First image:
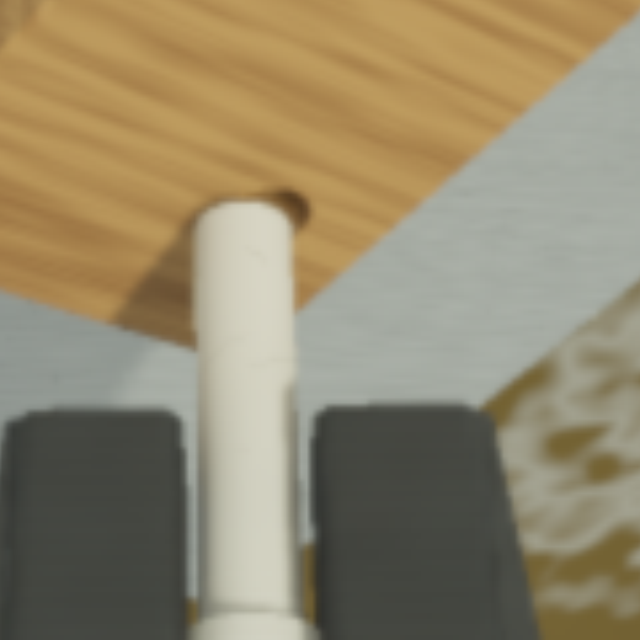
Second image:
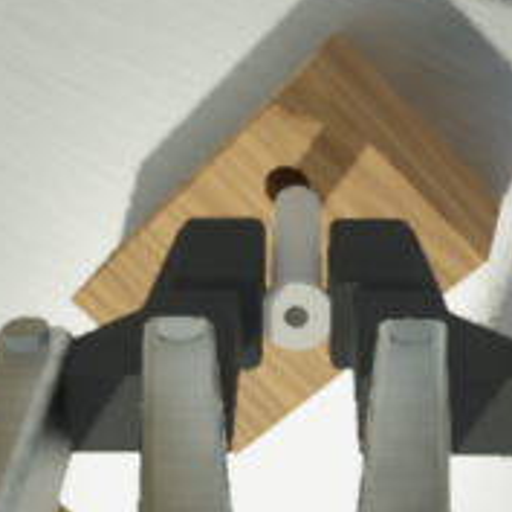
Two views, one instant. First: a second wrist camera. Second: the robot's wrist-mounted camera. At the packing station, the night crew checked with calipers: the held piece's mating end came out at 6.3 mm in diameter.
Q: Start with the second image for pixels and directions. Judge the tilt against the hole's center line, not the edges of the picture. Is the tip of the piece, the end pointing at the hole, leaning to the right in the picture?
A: No
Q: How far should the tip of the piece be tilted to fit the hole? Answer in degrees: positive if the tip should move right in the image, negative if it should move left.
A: +14.0°
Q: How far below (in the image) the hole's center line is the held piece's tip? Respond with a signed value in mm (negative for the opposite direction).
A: 2.0
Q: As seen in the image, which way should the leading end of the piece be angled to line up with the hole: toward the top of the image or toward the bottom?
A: top
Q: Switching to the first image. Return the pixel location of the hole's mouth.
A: (263, 221)
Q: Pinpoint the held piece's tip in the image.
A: (242, 230)
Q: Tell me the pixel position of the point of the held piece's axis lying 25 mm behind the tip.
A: (250, 570)
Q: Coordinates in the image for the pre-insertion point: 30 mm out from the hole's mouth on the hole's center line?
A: (399, 606)
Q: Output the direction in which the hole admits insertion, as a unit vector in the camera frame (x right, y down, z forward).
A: [-0.23, -0.74, 0.63]
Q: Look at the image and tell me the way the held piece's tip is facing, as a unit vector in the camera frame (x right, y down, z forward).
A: [0.01, -0.79, 0.62]
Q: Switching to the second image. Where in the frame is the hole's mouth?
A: (287, 187)
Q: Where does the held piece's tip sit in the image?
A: (297, 207)
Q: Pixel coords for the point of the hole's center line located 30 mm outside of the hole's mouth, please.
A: (222, 288)
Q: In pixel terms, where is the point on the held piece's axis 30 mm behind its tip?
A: (296, 309)
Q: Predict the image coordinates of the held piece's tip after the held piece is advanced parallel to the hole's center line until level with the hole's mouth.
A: (300, 202)
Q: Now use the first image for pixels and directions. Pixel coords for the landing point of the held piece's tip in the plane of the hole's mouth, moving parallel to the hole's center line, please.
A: (235, 209)
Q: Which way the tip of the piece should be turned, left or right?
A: It should be turned to the left.
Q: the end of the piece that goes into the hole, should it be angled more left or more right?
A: left
